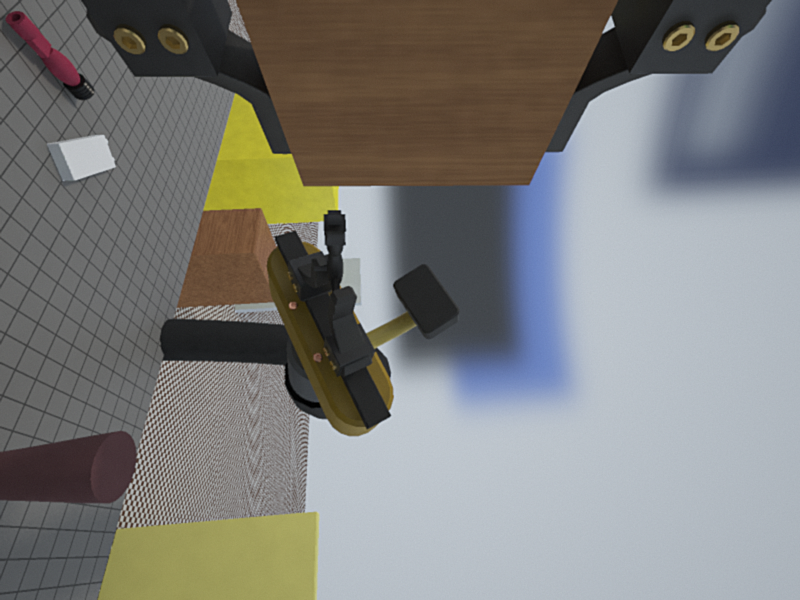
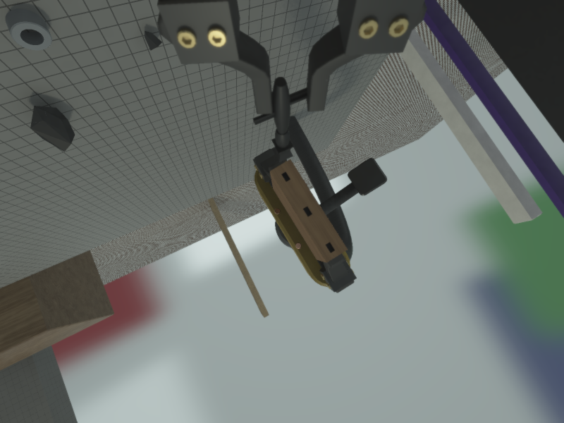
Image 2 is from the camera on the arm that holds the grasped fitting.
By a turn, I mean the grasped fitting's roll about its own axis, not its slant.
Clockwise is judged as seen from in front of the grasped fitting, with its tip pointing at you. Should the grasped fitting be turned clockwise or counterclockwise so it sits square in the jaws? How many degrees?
counterclockwise, 23°

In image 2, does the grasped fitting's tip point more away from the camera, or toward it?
away
